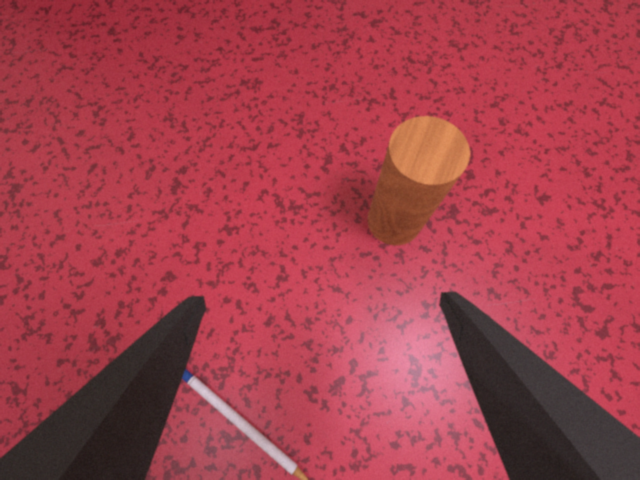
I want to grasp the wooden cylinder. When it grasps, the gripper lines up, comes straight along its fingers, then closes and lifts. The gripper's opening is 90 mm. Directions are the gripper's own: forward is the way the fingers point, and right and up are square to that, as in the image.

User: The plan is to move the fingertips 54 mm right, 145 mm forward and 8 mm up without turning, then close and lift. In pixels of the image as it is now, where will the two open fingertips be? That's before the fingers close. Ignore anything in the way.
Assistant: (331, 179) and (451, 176)

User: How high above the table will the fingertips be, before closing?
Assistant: 62 mm

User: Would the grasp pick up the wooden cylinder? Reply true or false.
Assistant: true

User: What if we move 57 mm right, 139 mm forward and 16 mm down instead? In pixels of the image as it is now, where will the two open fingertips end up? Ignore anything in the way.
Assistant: (337, 211) and (455, 208)

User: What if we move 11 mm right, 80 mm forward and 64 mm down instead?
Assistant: (272, 310) and (407, 308)
